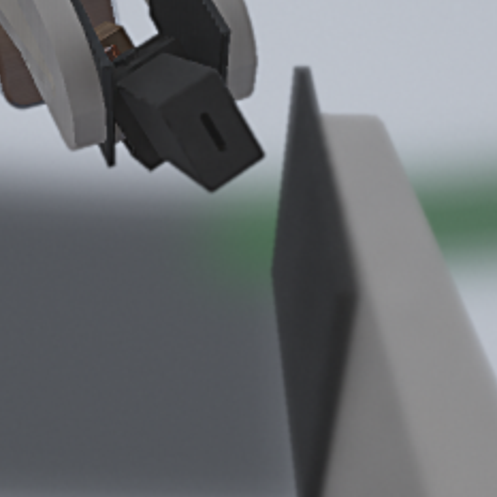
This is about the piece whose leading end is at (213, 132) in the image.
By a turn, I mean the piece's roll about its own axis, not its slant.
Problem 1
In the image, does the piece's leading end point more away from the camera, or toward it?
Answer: Toward
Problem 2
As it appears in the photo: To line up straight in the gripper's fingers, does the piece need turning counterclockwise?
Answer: No
